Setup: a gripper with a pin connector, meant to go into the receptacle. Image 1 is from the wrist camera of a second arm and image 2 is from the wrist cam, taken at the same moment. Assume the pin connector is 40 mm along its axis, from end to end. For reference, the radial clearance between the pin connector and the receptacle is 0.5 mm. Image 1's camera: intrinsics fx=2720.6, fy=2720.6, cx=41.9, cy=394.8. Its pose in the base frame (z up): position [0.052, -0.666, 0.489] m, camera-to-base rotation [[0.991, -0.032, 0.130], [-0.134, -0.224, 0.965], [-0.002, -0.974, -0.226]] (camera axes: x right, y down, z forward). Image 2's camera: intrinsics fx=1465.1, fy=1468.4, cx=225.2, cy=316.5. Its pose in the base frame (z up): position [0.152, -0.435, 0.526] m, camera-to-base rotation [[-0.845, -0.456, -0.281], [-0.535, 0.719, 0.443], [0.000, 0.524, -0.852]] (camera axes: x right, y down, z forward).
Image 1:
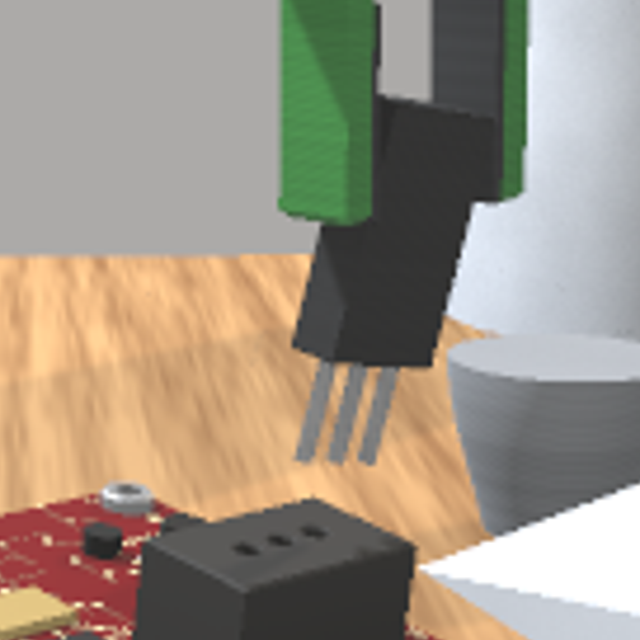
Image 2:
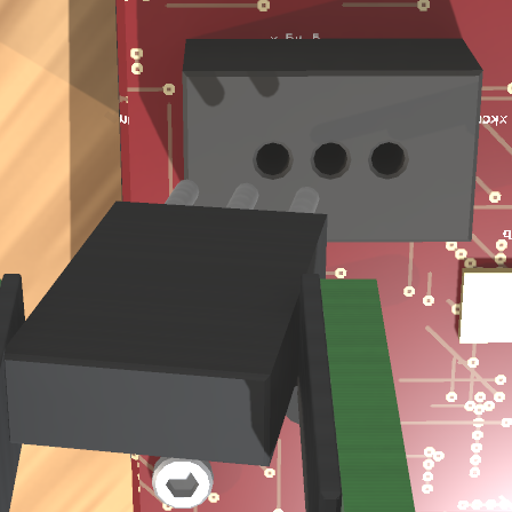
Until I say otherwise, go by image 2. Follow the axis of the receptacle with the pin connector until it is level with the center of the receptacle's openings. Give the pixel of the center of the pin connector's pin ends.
[245, 167]
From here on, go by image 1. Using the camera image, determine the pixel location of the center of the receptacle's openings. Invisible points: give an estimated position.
[281, 540]
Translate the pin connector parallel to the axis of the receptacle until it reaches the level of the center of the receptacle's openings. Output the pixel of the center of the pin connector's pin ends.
[326, 525]
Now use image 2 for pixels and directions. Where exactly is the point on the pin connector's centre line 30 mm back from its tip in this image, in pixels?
[168, 344]
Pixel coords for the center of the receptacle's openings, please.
[330, 159]
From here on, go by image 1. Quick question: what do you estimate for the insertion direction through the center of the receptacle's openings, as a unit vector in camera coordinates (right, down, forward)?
[-0.09, 0.94, 0.33]
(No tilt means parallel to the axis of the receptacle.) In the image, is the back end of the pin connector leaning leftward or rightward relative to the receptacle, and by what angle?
Rightward, 7°
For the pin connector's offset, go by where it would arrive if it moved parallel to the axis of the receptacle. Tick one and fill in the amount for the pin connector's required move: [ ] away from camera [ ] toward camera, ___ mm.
Toward camera, 6 mm
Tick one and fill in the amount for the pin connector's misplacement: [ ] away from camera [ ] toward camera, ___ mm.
Away from camera, 6 mm
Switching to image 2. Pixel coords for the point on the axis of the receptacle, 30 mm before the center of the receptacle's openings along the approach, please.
[359, 291]
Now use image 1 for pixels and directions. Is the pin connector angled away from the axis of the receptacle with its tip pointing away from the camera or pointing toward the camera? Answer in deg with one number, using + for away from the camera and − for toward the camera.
-8
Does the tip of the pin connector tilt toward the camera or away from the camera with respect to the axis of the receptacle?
Toward
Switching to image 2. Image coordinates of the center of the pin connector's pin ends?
[246, 194]
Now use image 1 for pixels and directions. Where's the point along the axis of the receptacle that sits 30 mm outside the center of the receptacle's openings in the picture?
[316, 271]
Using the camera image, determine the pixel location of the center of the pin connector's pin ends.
[334, 461]
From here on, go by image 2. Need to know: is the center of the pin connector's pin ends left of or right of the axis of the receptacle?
Left
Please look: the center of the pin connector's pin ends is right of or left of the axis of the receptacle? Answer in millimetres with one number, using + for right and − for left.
-7
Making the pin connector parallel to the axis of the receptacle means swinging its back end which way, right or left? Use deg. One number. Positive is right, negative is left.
10
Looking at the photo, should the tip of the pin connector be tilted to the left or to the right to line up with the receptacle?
To the left.
